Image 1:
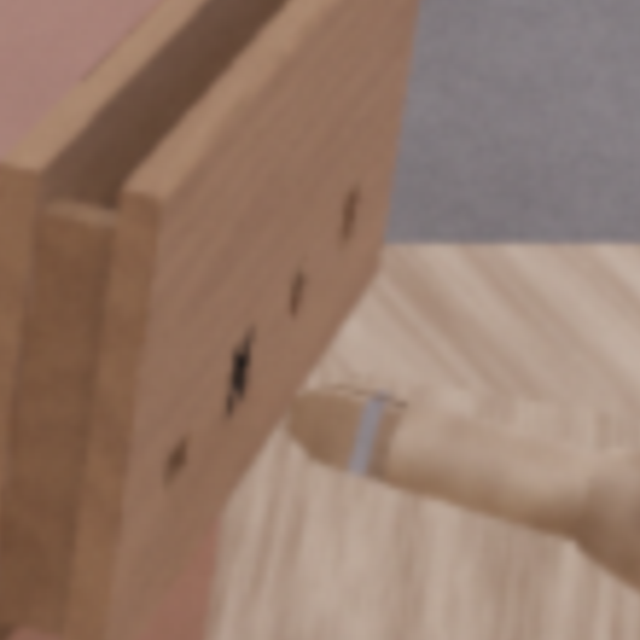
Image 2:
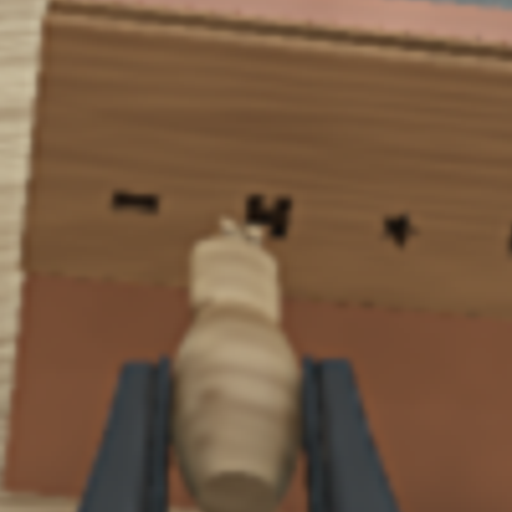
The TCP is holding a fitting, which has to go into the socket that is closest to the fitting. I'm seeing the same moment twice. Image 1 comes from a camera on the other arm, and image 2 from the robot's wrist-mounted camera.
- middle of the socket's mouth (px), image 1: [239, 372]
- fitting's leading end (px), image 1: [293, 409]
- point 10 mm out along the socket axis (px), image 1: [374, 401]
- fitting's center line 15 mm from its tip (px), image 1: [495, 470]
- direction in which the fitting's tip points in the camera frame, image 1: [-0.95, -0.27, 0.14]
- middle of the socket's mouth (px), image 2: [267, 216]
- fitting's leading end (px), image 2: [234, 230]
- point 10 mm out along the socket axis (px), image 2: [270, 249]
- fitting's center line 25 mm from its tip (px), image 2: [235, 338]
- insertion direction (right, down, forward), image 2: [-0.02, -0.22, 0.98]
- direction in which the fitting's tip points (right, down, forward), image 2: [0.00, -0.30, 0.95]
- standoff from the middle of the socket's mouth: 5.1 mm
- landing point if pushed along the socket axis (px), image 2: [233, 213]
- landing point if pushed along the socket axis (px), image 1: [224, 394]

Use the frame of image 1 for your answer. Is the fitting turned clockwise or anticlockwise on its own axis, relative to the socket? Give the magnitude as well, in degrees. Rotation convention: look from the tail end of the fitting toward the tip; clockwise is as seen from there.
Hard to tell from this view: probably between 18° clockwise and 14° anticlockwise. I'd look again from closer, or from another side.

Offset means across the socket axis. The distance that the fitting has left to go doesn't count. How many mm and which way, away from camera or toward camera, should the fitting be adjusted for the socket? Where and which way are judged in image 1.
4.1 mm away from the camera.

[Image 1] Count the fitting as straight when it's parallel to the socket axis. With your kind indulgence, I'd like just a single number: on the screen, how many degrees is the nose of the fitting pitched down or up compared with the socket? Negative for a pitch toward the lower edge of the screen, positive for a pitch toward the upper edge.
+4°

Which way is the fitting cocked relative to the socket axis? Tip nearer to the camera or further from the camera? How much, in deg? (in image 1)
2° nearer

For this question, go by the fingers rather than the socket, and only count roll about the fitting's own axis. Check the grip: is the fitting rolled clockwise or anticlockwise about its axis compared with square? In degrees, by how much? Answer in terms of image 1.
Unclear from this view: probably between 22° clockwise and 9° anticlockwise. A closer look or another angle would help.

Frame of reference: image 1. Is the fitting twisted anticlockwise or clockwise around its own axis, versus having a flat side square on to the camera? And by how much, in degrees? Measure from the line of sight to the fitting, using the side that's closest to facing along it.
Can't tell exactly from this view: somewhere between 3° anticlockwise and 40° anticlockwise. A closer look or another angle would help.
